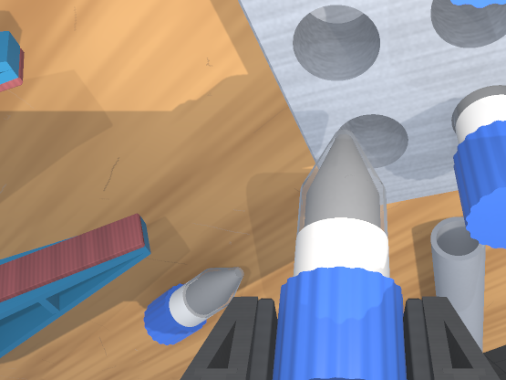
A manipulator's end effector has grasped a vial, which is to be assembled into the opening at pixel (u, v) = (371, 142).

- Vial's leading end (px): (344, 136)
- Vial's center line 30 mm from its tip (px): (341, 297)
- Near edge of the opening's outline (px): (370, 114)
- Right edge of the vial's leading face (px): (353, 136)
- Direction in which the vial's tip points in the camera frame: [0.02, -0.80, 0.60]
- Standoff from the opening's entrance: 8.9 mm
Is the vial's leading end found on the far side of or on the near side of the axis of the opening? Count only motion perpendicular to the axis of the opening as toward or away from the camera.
Near side
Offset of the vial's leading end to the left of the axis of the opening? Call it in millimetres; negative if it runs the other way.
+5.0
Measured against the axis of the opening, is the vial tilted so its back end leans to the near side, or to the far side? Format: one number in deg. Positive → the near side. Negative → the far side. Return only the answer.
-6
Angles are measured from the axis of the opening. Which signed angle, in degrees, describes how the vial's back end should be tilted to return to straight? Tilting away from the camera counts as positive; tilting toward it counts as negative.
-6°
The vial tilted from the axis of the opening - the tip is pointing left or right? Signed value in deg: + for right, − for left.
+1
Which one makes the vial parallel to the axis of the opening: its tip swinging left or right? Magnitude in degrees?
Left, 1°
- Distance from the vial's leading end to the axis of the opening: 11.3 mm
